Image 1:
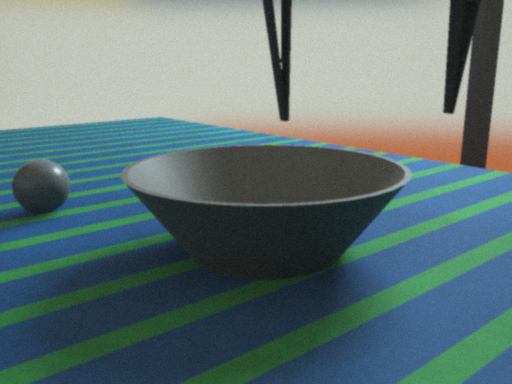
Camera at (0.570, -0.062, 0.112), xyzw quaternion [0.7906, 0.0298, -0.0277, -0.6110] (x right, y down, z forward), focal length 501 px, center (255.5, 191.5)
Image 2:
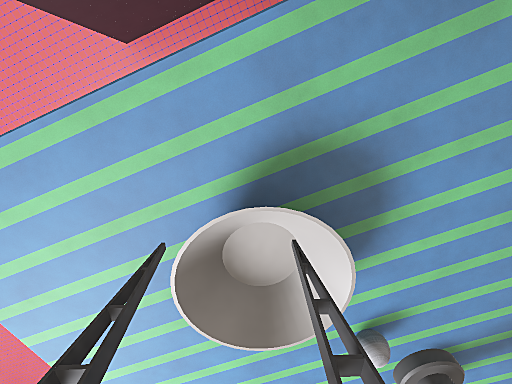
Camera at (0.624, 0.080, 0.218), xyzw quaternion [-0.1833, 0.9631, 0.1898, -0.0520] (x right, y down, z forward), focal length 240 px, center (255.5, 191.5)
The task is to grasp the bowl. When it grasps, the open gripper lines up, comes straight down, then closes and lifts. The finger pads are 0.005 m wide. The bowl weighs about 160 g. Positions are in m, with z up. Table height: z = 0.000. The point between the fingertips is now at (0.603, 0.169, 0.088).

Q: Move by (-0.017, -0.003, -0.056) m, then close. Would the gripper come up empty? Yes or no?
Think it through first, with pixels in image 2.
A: Open fingertips: (207, 210) and (300, 208)
Their height above the table: 0.031 m
Way in: a finger hits the bowl at (308, 216).
Answer: Yes
